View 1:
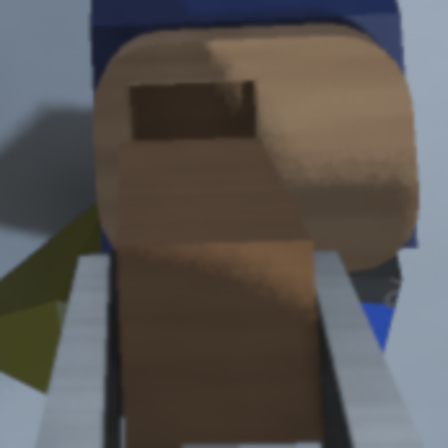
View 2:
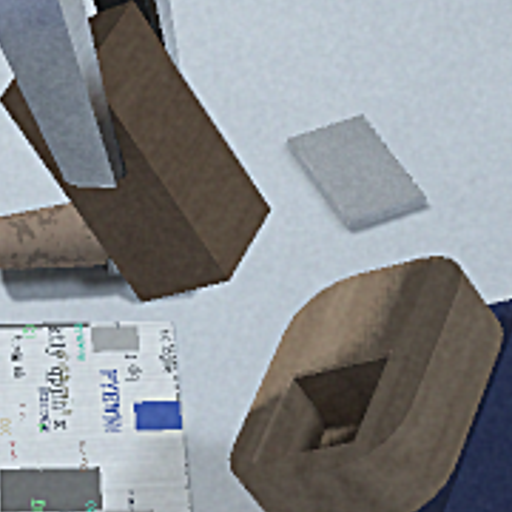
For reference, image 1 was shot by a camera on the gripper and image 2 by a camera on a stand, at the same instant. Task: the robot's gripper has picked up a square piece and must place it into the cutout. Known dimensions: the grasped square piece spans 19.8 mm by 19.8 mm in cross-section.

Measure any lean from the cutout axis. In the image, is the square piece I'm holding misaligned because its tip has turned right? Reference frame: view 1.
No

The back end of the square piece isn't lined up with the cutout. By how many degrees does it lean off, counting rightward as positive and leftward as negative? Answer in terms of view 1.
+4°
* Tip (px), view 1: (193, 211)
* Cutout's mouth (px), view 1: (195, 147)
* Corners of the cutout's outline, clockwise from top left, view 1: (128, 85), (254, 81), (262, 209), (135, 213)
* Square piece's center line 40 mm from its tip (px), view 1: (214, 320)
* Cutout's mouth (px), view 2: (320, 407)
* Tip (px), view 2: (206, 256)
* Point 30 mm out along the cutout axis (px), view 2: (233, 292)
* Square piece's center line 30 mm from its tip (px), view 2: (116, 125)
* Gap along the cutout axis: 3.9 cm
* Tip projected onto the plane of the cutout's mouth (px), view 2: (321, 406)
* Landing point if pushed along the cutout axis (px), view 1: (196, 147)
